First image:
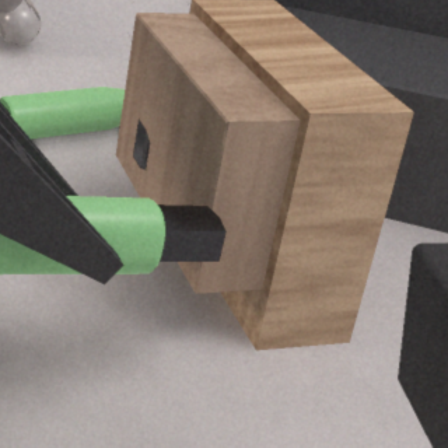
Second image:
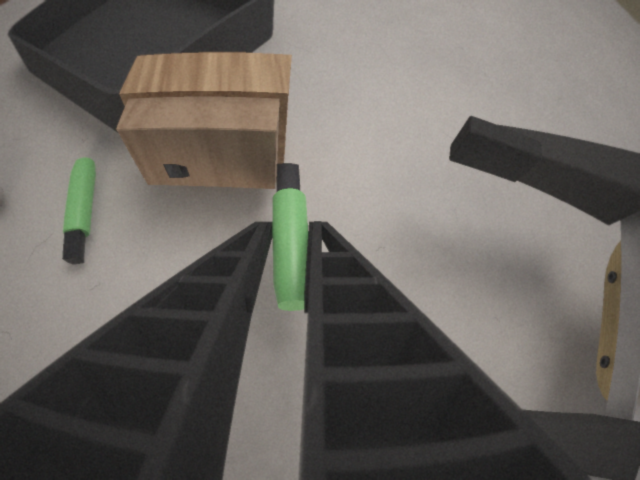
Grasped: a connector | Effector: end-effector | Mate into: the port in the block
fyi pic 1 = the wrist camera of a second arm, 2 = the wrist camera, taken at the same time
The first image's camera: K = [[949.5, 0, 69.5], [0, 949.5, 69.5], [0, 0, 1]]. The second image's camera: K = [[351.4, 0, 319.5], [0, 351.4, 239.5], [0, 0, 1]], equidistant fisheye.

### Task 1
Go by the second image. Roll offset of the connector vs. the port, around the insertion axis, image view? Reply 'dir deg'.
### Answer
ccw 7

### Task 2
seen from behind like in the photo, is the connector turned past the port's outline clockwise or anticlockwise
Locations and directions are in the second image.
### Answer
anticlockwise

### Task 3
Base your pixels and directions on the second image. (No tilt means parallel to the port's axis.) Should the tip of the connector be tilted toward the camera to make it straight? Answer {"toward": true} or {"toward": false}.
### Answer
{"toward": true}

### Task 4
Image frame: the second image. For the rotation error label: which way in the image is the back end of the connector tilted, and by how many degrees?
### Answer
Right, 3°

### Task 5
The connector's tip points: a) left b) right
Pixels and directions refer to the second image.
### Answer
a

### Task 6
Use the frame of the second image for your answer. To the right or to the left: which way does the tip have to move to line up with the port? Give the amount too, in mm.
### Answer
38.5 mm left

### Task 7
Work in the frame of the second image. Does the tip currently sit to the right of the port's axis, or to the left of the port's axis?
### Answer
right
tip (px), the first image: [213, 236]
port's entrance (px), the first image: [141, 146]
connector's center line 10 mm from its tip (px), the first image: [160, 236]
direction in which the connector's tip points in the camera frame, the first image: [0.93, 0.07, 0.36]
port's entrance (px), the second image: [177, 171]
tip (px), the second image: [288, 170]
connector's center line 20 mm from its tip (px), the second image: [290, 220]
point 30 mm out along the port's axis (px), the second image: [161, 250]
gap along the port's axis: 0.7 mm
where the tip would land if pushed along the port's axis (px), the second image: [288, 168]
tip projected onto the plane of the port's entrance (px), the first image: [217, 236]

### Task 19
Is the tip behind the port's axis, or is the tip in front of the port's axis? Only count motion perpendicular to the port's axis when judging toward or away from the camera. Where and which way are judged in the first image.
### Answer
in front

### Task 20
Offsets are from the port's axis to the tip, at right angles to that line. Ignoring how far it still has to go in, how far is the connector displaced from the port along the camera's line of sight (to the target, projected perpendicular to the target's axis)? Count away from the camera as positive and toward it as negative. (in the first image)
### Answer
-36.5 mm
